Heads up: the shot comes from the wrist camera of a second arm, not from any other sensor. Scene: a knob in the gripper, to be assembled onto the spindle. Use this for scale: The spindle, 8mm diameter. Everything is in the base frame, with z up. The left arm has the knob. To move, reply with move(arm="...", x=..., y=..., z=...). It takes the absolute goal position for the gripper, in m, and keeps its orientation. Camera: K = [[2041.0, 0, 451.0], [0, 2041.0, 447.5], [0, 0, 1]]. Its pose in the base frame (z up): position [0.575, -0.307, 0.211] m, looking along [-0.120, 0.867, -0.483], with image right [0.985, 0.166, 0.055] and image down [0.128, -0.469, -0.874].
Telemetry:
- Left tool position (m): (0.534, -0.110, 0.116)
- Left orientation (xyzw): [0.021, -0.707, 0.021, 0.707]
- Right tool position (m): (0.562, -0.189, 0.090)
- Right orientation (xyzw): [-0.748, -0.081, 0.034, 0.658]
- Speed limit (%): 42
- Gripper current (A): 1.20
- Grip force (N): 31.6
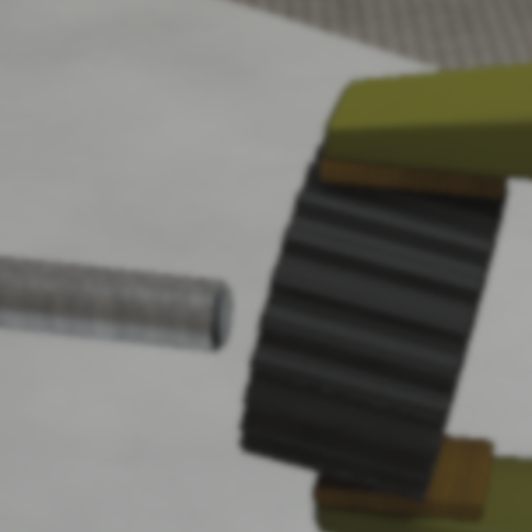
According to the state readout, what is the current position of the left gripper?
(0.534, -0.110, 0.116)
